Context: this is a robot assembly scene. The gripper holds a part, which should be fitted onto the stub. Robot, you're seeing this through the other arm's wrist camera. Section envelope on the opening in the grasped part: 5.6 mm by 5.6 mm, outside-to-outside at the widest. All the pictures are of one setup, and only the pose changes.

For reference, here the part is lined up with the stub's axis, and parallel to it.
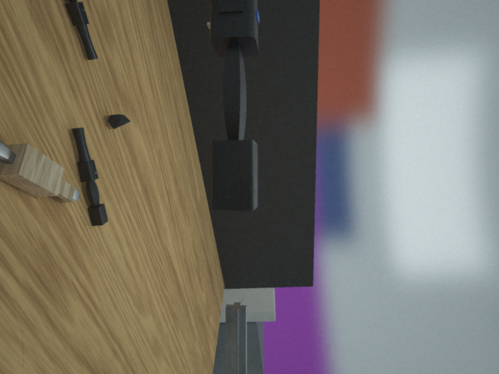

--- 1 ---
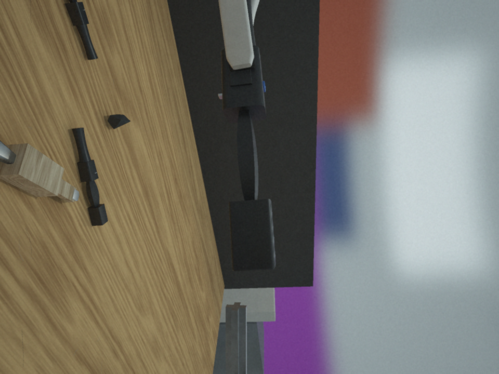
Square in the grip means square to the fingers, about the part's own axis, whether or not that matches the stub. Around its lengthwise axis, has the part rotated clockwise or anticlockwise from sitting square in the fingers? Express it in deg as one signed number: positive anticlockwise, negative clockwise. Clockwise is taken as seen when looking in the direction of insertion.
0
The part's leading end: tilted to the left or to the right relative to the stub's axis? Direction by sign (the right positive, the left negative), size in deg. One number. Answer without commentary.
+3
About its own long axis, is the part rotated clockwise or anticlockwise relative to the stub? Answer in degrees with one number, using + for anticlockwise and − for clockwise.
+1
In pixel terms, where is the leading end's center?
(255, 267)
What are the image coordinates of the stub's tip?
(236, 306)
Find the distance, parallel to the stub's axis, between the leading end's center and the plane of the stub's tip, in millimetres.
9.8 mm

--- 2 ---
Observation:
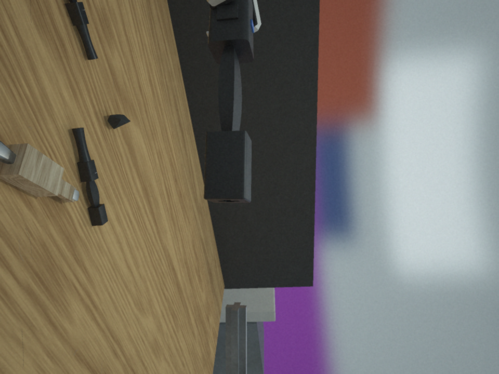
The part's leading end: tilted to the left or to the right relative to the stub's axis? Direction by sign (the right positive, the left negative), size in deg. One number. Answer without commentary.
-1
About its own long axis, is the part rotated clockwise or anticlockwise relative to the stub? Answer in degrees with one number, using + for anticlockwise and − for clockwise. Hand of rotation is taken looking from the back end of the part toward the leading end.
-2
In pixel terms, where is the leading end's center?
(228, 201)
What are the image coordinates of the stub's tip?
(236, 306)
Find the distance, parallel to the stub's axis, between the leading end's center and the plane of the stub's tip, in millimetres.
26.6 mm

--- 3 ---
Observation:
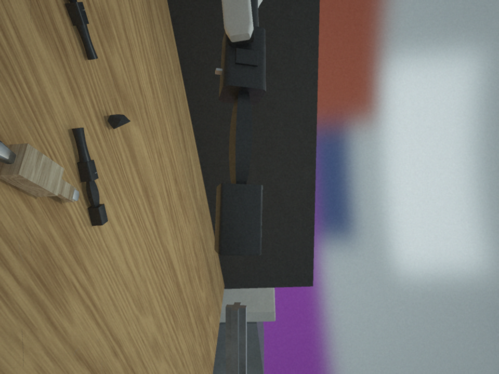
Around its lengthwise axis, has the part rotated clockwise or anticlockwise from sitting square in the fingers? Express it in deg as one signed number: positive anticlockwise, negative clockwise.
+19
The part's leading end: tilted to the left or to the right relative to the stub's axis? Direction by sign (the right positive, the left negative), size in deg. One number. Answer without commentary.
-2
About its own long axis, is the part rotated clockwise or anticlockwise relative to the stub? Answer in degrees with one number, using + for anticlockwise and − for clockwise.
+19
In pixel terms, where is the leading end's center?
(236, 253)
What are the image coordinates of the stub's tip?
(236, 306)
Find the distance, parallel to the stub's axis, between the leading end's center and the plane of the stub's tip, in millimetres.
13.9 mm

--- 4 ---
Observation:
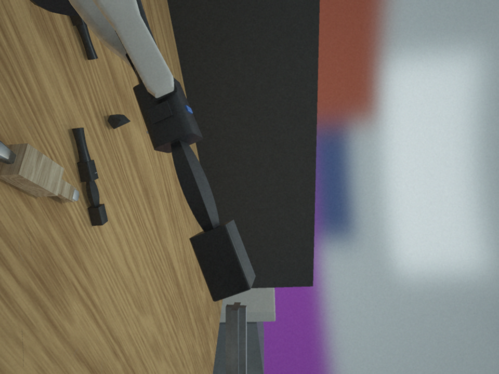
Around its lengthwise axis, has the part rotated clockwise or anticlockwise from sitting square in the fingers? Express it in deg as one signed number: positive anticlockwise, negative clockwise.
-19
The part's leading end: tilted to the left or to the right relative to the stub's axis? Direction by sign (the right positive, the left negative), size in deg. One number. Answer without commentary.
+21
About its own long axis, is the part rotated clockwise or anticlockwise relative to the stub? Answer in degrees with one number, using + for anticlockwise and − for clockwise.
-1
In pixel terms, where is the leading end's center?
(235, 289)
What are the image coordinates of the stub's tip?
(236, 306)
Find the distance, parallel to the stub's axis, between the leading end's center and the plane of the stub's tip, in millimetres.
3.9 mm

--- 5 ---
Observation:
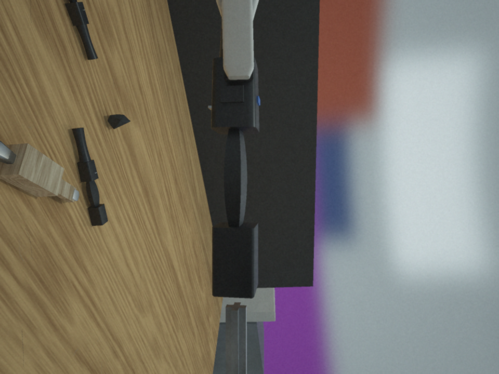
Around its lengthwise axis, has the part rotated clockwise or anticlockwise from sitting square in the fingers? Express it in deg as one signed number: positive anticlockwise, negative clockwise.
-8
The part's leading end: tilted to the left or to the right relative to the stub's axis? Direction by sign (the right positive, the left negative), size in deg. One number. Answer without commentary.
0
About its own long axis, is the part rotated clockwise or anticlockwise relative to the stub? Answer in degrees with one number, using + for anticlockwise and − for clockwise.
0
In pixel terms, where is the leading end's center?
(236, 290)
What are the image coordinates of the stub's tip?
(236, 306)
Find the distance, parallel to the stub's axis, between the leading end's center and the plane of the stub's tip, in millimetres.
4.0 mm

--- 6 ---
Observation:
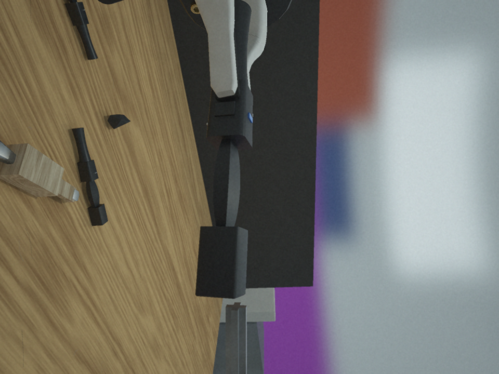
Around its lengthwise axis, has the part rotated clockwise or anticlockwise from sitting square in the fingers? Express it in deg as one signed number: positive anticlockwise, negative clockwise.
0
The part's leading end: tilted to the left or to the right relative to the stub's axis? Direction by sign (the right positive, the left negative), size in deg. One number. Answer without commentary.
-3
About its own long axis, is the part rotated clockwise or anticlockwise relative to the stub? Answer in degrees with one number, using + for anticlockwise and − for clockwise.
-7
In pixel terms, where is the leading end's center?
(221, 295)
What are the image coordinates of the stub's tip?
(236, 306)
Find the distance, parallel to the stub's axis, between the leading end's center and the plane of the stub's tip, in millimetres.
3.1 mm

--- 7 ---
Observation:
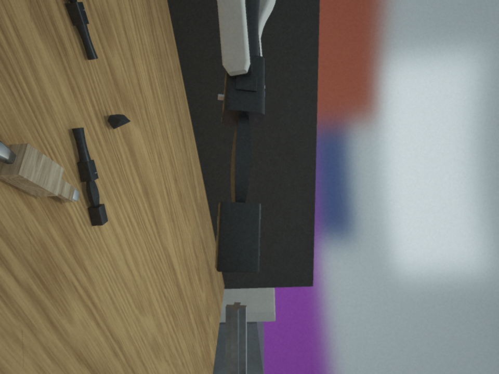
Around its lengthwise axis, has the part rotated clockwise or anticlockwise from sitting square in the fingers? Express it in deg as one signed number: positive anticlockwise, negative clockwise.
+22
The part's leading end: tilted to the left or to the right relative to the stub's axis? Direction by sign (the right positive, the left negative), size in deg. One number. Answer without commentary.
-3
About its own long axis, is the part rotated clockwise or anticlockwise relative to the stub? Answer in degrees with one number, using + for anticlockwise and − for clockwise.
+16
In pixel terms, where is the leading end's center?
(235, 270)
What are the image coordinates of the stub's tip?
(236, 306)
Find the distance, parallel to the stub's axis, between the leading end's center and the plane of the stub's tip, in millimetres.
9.1 mm
